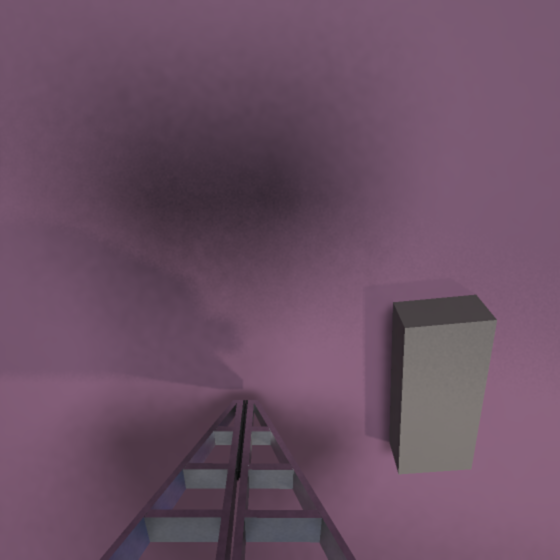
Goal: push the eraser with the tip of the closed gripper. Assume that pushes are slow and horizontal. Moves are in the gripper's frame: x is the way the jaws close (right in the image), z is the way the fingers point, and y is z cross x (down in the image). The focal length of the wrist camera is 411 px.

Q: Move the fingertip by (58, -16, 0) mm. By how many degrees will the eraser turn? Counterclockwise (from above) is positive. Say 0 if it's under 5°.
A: -29
